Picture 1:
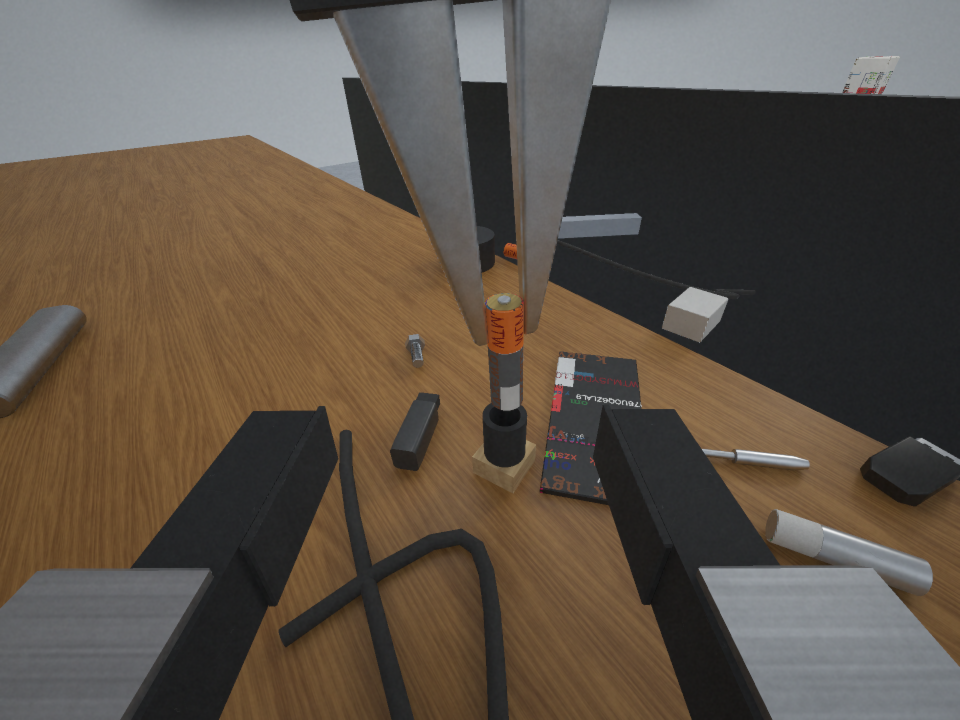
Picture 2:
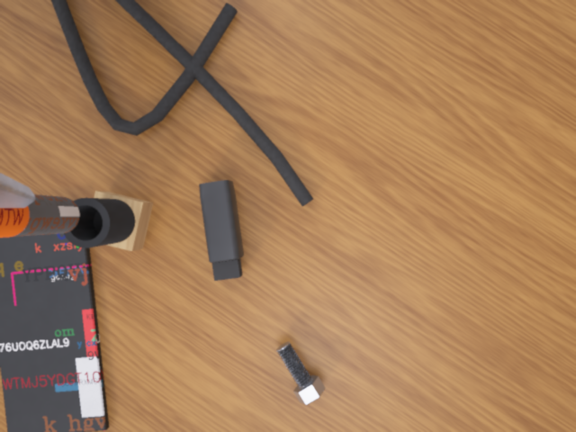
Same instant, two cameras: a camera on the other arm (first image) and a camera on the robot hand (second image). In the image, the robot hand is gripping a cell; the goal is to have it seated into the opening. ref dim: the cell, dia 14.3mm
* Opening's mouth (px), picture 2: (85, 222)
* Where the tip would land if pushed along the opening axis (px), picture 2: (80, 214)
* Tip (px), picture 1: (506, 399)
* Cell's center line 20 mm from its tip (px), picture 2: (29, 214)
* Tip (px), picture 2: (62, 215)
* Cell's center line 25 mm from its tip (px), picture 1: (505, 355)
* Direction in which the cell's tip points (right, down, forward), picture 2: [0.05, 0.00, 1.00]
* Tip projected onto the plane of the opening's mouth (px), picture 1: (506, 420)
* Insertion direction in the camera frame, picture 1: [0.03, 0.80, 0.60]
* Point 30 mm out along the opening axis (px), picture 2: (40, 226)
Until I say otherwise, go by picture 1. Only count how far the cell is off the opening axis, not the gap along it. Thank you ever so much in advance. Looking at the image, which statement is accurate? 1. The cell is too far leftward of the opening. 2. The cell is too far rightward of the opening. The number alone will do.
2
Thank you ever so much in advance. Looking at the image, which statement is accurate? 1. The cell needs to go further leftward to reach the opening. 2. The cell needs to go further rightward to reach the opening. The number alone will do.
1
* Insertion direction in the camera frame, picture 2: [0.07, -0.02, 1.00]
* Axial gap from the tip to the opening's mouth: 13.5 mm
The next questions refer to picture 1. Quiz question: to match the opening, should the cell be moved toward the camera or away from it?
Away from it
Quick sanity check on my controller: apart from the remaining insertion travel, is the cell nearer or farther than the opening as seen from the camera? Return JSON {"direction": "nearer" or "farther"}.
{"direction": "nearer"}
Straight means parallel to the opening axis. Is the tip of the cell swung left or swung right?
It's swung right.
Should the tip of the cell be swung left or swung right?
It should be swung left.
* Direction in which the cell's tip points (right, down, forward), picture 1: [0.06, 0.79, 0.62]
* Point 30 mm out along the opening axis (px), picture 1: (505, 365)
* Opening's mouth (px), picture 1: (504, 414)
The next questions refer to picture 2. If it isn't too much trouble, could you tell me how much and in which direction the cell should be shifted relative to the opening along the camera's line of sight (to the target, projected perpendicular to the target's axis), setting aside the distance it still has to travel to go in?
1.8 mm toward the camera
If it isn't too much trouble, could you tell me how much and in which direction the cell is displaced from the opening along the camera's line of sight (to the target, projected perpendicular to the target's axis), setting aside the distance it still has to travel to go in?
1.8 mm away from the camera
